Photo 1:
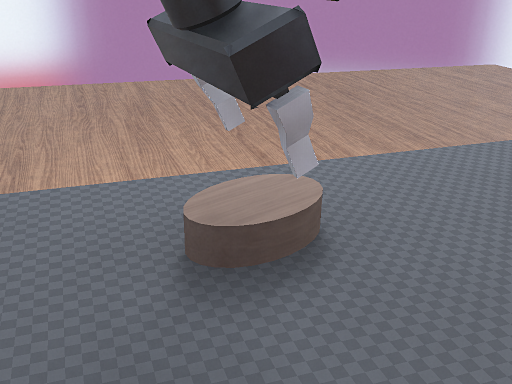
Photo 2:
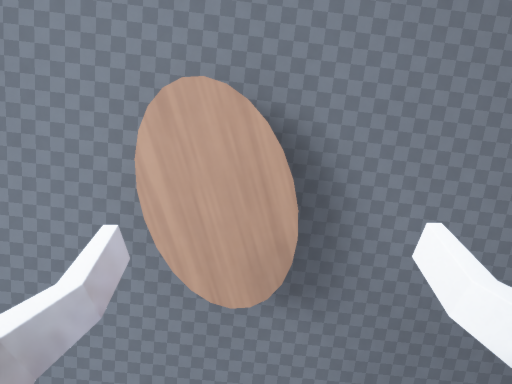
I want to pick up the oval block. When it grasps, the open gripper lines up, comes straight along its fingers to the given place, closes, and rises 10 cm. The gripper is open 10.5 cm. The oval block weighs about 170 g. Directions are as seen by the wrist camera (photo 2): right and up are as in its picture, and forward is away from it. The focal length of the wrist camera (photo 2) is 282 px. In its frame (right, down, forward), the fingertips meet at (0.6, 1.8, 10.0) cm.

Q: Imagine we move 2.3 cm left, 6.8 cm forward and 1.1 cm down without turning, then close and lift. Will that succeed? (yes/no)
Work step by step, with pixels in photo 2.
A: Open fingertips: (138, 240) and (314, 239)
Their height above the table: 2.1 cm
Way in: clear.
The fingers overlap it by 1.9 cm from their tips.
Width at the pads: 7.9 cm
Once gripped, the pads press on it about 10° from head-on.
Weight: about 170 g
Center of mass: (221, 194)
The pads can hold that.
Answer: yes

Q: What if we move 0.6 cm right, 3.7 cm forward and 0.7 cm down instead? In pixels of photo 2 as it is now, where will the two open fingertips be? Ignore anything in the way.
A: (172, 244) and (387, 243)

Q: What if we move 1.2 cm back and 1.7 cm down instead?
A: (106, 303) and (440, 300)

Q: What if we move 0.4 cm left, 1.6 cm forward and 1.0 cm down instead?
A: (133, 260) and (386, 258)

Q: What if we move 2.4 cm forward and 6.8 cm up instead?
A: (150, 79) and (387, 78)
